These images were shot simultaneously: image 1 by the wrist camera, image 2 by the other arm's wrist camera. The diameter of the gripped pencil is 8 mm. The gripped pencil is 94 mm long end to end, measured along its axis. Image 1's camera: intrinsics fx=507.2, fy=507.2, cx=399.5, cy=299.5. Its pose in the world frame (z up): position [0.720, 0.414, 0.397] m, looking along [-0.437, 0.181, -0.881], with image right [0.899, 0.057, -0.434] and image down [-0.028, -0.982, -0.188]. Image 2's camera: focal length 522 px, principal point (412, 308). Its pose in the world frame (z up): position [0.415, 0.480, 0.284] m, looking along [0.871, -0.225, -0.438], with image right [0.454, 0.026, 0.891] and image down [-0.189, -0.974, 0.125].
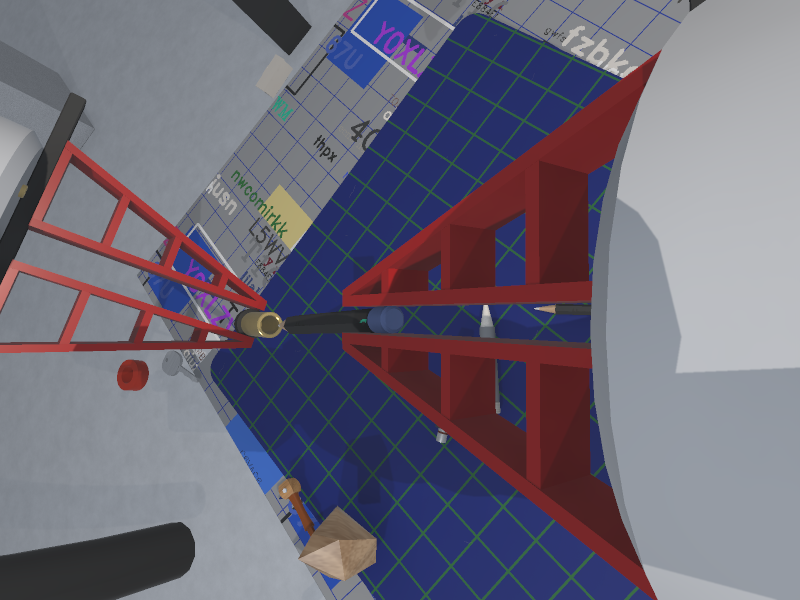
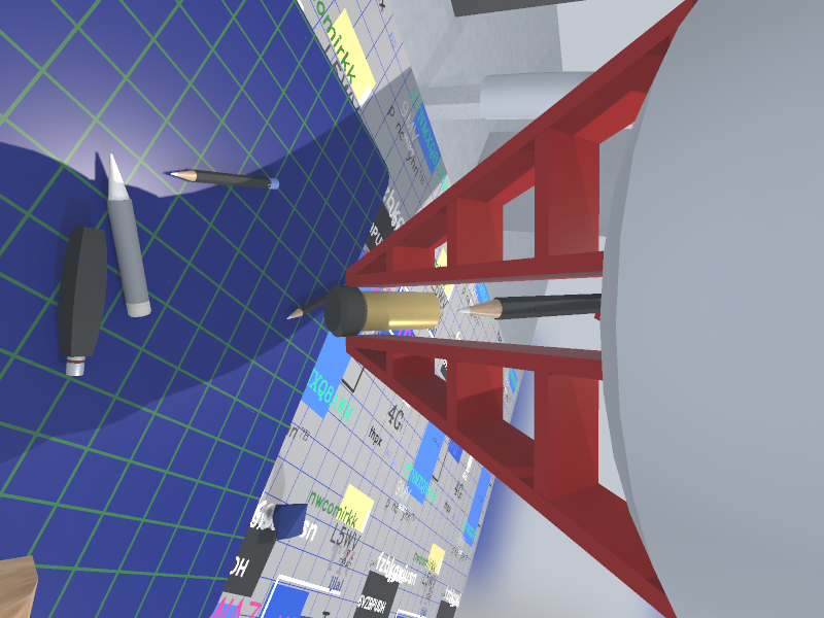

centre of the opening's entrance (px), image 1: (270, 324)
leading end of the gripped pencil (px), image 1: (278, 325)
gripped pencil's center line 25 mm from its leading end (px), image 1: (300, 324)
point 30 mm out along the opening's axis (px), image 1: (294, 326)
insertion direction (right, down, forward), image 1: [-0.55, 0.02, 0.84]
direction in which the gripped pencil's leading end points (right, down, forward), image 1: [-0.55, 0.06, 0.84]
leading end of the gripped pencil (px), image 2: (458, 310)
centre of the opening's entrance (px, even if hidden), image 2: (430, 310)
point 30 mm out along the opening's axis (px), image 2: (499, 310)
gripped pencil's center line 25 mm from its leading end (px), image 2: (513, 307)
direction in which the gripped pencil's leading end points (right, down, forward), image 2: [-0.84, 0.04, -0.54]
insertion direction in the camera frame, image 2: [-0.84, 0.00, -0.55]
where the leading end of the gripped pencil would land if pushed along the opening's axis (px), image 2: (430, 310)
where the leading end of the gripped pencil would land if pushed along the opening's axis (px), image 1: (270, 325)
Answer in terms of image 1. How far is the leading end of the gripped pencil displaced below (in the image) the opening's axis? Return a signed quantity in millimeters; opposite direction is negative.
0.1
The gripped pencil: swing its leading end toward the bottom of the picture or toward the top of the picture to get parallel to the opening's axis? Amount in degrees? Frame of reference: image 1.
2 degrees up
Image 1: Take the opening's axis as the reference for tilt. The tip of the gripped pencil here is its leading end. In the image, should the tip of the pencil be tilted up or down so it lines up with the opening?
up
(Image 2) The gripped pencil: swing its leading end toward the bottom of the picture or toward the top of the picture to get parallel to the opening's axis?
up
